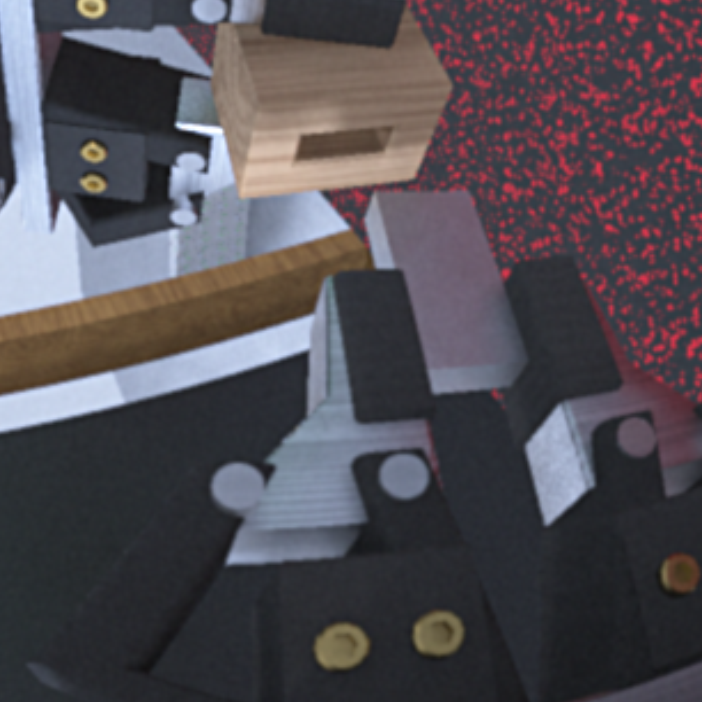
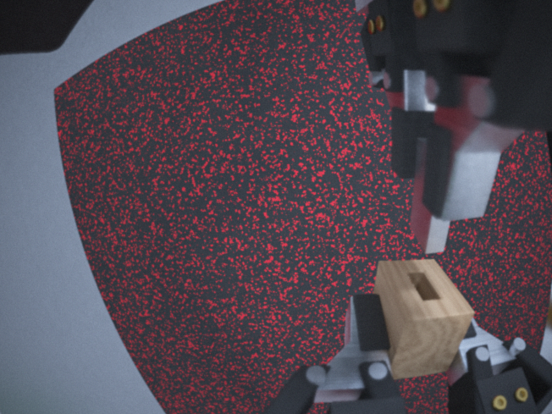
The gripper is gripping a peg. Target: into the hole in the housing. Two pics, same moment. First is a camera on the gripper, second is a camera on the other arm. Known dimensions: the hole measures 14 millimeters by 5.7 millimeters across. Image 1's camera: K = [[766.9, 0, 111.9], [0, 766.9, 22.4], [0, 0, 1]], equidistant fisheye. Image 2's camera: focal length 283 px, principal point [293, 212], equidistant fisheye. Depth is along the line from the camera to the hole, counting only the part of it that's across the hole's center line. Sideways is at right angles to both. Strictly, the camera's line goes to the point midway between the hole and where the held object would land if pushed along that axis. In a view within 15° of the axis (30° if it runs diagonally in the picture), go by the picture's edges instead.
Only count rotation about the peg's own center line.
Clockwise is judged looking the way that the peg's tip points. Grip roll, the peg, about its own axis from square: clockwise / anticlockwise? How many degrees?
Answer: 2° clockwise

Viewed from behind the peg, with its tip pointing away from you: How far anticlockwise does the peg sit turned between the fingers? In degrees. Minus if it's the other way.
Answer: -2

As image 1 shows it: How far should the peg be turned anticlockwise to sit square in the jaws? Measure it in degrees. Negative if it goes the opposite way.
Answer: +2
